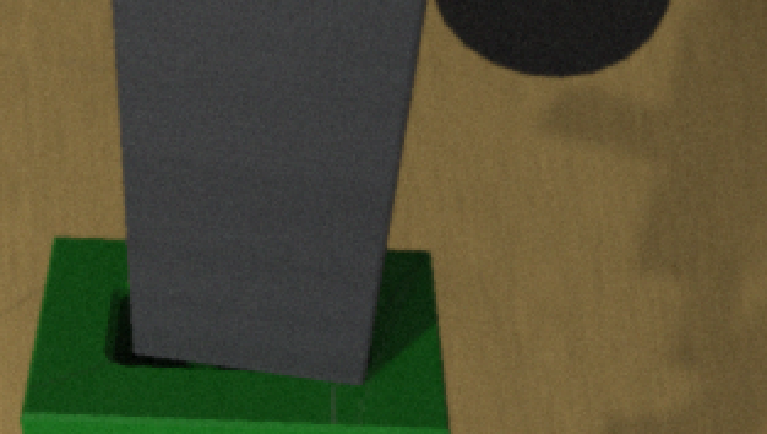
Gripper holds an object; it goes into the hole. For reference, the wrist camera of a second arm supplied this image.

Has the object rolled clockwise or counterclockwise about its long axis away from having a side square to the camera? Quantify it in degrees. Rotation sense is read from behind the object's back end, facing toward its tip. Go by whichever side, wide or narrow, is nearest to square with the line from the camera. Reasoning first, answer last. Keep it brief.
Across its tip, its midline runs from (142, 322) to (368, 354)
Square to the camera, that would run from (139, 332) to (369, 344)
So it's rolled about 7° clockwise
Answer: Clockwise, 7°

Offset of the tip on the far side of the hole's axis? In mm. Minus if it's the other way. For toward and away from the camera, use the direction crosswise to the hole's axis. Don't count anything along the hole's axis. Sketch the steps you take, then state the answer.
Tip at (254, 338), hole at (239, 326)
Gap along the axis ≈ 0.1 mm
Pushed straight in, it lands at (254, 339)
Its miss has a component of 12.4 px towards the camera
Scale that way ≈ 8.3 px/mm
Offset = 12.4 / 8.3 = 1.5 mm
Answer: -1.5

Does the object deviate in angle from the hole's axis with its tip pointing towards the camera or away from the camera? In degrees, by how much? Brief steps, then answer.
Tip at (254, 338)
20 mm back along its center line: (266, 118)
If it were straight, that would be at (266, 118)
The difference has a component of 0.0 px away from the camera
At about 8.52 px/mm, that's 0.0 / 8.52 = 0.0 mm
Its back end leans asin(0.0 / 20) = 0° that way
Answer: 0°

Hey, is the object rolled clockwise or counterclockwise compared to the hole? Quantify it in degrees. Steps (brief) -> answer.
Across its tip, its midline runs from (142, 322) to (368, 354)
Matched to the hole, that would run from (139, 333) to (369, 342)
So it's rolled about 8° clockwise
Answer: Clockwise, 8°

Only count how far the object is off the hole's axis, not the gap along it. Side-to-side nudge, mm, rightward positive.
-1.3 mm

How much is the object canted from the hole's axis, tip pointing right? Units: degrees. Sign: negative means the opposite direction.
0

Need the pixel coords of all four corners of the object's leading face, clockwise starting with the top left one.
(151, 293), (373, 323), (363, 386), (132, 353)

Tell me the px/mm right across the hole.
11.9
